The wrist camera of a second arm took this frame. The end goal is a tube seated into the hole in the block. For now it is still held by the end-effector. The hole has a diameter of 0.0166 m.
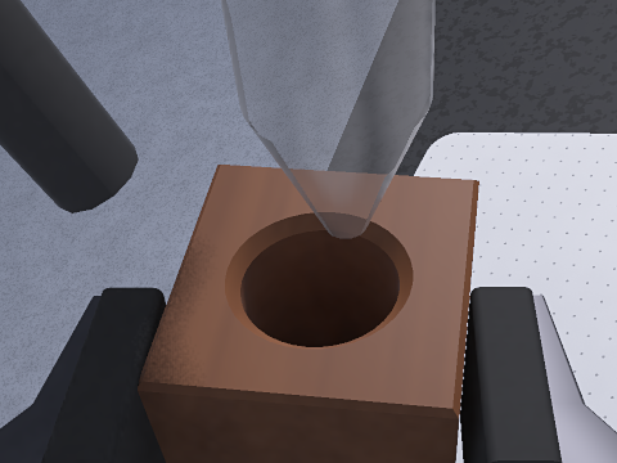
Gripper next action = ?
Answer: Move the tube 3.1 mm left and 5.9 mm away from the camera. Then slide it straight in.
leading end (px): (346, 224)
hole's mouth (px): (318, 276)
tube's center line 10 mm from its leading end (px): (339, 128)
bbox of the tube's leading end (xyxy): [325, 210, 367, 238]
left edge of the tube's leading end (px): (325, 226)
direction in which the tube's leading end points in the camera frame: [0.03, 0.61, 0.79]
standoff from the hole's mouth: 12.1 mm
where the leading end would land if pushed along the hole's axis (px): (353, 316)
